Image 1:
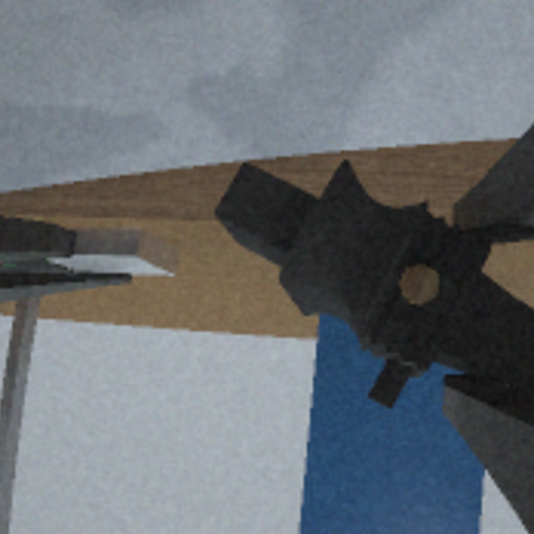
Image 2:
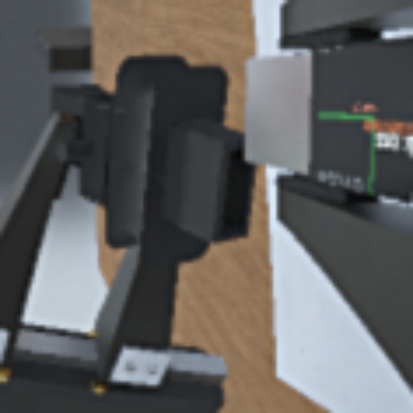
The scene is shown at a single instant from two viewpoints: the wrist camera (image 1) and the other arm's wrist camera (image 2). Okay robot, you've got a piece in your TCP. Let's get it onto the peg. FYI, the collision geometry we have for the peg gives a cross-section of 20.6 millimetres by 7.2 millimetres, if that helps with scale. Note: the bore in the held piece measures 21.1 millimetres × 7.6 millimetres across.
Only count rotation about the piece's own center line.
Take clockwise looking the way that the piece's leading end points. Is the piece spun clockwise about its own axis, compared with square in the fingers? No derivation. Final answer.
yes

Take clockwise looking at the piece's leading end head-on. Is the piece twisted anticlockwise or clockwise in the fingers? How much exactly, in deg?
anticlockwise, 11 degrees

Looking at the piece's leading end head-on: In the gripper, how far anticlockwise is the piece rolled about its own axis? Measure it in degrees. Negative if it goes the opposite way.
11

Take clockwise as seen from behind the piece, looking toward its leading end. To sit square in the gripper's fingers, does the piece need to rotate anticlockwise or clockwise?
anticlockwise
